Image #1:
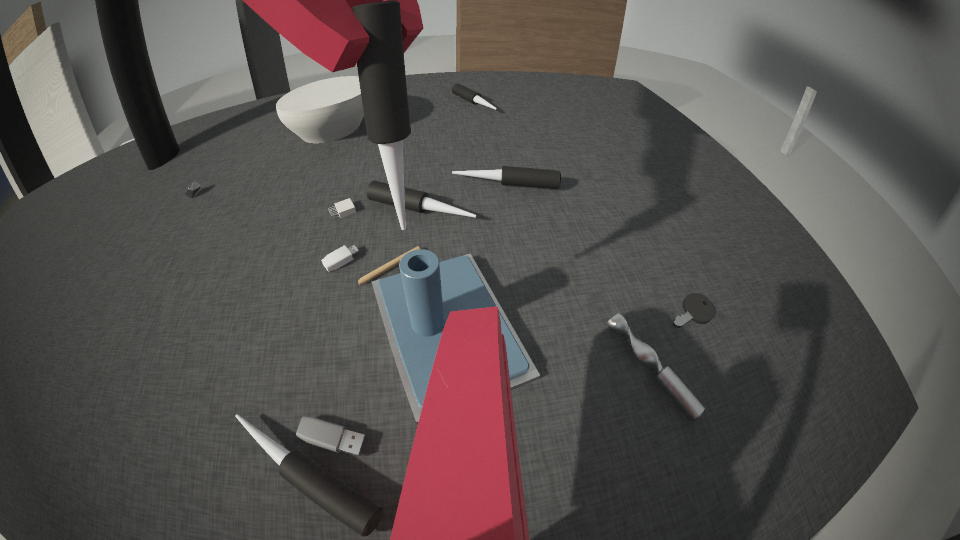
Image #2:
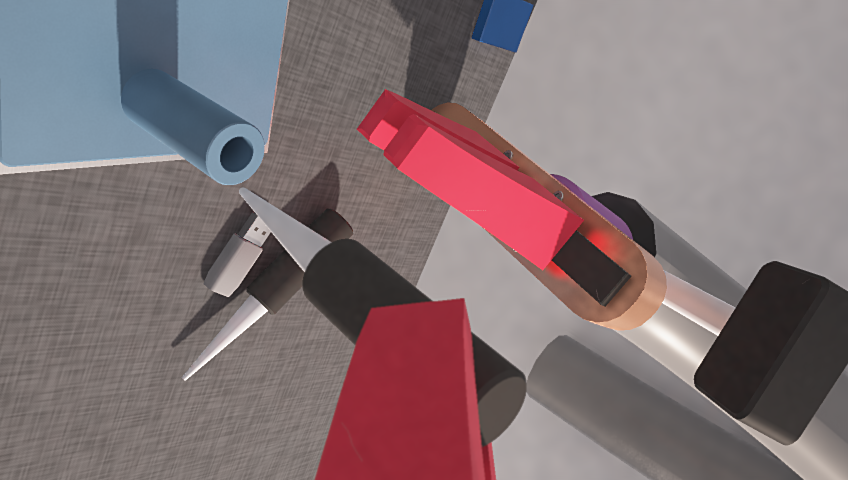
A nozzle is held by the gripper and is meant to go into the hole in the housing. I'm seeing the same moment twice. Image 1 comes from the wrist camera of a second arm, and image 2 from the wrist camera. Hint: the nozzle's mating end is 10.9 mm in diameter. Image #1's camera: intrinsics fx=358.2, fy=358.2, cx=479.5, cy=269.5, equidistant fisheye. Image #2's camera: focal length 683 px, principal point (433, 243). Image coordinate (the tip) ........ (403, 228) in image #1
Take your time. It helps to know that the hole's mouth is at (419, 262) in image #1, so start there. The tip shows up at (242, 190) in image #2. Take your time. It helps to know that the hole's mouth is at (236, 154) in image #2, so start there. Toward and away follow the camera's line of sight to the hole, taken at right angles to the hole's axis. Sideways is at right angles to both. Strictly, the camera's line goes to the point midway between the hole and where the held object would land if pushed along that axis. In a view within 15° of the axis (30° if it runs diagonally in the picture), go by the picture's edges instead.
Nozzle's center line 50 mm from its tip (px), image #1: (388, 129)
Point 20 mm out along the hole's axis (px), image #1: (415, 232)
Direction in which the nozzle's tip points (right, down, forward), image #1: [0.01, 0.75, 0.66]
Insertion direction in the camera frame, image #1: [-0.03, 0.68, 0.74]
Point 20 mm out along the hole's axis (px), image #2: (276, 180)
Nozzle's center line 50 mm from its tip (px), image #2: (341, 277)
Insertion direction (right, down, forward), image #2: [-0.72, -0.44, 0.54]
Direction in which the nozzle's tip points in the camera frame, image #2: [-0.64, -0.45, 0.62]
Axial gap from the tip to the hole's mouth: 17 mm
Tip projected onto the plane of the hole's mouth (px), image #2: (210, 168)
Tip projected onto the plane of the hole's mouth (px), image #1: (407, 253)

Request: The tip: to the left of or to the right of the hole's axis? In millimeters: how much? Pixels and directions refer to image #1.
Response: Left, 5 mm

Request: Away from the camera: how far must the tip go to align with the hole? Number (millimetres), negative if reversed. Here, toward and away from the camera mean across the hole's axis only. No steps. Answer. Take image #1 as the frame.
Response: -8

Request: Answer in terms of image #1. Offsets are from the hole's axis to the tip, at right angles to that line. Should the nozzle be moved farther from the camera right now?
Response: No

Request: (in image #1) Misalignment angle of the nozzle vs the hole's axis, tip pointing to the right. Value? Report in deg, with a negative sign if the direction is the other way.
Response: +1

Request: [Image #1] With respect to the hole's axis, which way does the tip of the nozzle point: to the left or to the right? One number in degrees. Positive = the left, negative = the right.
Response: -1

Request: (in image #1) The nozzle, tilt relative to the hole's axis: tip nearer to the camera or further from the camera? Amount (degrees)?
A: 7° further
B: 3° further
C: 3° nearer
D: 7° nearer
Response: D

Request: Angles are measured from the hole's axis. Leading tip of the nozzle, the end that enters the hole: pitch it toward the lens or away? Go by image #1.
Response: Away

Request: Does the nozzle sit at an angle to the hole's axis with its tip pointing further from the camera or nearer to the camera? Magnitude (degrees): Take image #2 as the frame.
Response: Further, 6°

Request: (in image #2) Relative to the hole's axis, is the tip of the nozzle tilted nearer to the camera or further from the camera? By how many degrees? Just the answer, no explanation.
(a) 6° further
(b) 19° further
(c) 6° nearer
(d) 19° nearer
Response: a

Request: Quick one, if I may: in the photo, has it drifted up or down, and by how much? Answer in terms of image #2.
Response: Down, 8 mm

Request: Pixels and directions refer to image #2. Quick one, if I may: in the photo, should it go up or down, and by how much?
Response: Up, 8 mm
